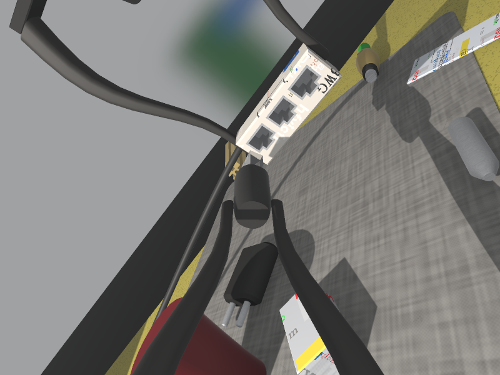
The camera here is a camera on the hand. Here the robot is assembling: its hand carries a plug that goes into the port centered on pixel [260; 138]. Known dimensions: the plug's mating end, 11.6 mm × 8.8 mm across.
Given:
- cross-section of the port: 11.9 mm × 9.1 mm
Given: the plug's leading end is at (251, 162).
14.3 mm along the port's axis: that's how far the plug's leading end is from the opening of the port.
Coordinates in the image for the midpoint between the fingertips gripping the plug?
(252, 203)
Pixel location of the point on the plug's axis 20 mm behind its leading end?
(251, 184)
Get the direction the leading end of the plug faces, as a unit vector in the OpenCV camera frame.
[-0.01, -0.55, 0.83]
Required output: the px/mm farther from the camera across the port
1.8
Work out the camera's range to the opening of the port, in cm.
18.3 cm
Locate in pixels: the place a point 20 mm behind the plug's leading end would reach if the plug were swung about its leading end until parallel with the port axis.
(250, 184)
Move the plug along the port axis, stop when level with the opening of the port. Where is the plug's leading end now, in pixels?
(251, 149)
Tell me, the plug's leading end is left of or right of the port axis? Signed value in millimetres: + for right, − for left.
-4.6
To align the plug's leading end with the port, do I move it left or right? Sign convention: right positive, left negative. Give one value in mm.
4.6
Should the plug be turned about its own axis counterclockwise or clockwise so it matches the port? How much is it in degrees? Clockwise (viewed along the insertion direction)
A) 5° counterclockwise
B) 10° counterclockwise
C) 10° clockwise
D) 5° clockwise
C
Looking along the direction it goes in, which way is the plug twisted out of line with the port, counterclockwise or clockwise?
It's twisted 10° counterclockwise out of line.
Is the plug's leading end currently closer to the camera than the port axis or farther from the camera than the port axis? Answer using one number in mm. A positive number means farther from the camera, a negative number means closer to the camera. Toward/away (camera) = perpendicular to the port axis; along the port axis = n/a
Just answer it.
6.1
